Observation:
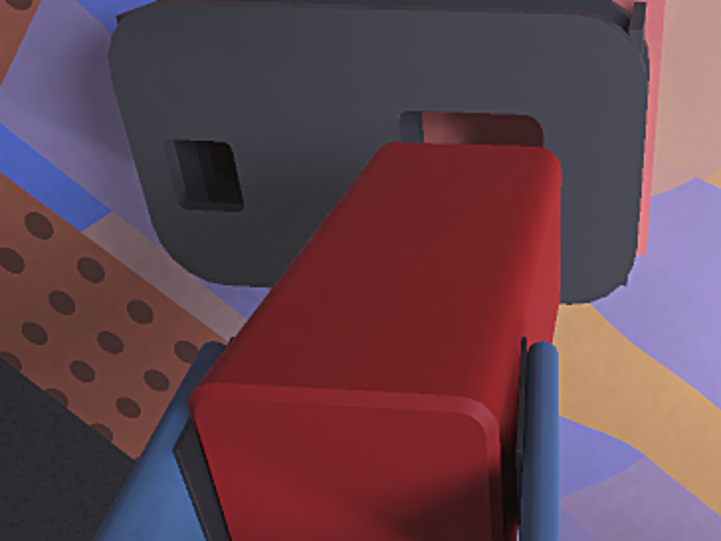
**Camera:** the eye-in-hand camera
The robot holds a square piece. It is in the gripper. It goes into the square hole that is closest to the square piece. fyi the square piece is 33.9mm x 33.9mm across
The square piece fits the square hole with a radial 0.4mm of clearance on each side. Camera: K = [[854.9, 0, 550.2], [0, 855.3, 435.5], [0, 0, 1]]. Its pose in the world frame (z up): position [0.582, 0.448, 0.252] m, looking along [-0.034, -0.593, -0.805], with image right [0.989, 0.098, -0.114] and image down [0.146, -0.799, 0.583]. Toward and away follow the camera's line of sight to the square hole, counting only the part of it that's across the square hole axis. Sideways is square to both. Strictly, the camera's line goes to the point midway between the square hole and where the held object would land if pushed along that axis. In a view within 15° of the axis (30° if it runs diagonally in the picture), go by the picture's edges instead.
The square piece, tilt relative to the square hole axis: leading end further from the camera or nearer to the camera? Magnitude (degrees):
0°
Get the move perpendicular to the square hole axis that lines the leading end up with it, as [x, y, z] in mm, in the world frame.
[-8.1, -8.1, 0.0]
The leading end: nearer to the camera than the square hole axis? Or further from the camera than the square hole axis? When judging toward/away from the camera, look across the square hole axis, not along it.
Nearer
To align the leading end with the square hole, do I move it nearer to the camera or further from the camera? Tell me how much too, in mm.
11 mm further
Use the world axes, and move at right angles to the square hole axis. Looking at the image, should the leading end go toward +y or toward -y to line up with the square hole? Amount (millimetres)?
8 mm -y
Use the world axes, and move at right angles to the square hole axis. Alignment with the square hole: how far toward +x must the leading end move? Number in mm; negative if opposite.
-8
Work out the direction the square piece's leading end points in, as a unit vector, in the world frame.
[-0.02, 0.02, -1.00]
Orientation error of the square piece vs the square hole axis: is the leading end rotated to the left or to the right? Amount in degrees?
2° left
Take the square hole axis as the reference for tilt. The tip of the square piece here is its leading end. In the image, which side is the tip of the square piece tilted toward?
Left
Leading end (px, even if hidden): [471, 232]
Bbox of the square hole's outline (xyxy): [391, 109, 543, 260]
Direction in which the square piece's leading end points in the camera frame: [0.09, -0.60, 0.80]
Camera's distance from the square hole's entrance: 21.1 cm
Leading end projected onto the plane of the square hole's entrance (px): [507, 159]
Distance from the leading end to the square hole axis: 11 mm
